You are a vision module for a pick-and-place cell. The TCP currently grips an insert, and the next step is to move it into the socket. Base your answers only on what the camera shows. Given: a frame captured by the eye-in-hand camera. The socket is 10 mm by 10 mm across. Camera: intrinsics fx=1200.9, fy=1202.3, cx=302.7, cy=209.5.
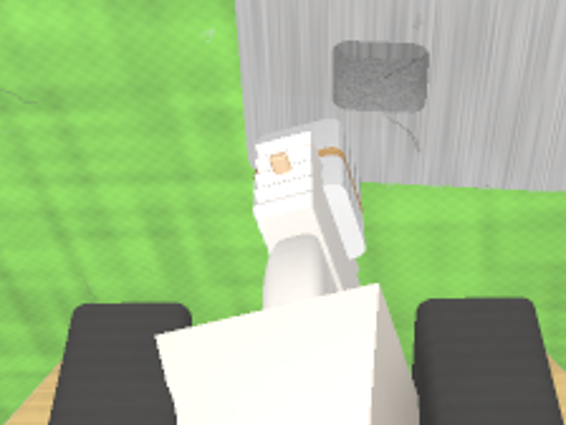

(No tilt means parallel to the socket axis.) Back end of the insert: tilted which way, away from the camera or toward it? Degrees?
Toward the camera, 14°

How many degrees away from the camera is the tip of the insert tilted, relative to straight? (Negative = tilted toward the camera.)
14°

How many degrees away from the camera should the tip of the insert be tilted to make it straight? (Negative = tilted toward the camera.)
-14°

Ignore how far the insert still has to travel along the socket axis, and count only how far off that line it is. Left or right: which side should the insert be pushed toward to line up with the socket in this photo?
right

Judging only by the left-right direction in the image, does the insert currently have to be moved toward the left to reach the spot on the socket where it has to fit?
No

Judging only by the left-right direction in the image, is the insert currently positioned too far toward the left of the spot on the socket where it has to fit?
Yes

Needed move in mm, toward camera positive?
1.6 mm

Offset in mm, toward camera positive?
-1.6 mm

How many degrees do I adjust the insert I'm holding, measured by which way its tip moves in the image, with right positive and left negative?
5°

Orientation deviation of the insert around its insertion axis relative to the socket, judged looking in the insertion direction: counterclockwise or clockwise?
counterclockwise

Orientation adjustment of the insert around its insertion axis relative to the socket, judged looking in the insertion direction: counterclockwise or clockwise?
clockwise

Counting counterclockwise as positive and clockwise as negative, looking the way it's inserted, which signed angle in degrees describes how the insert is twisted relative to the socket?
16°
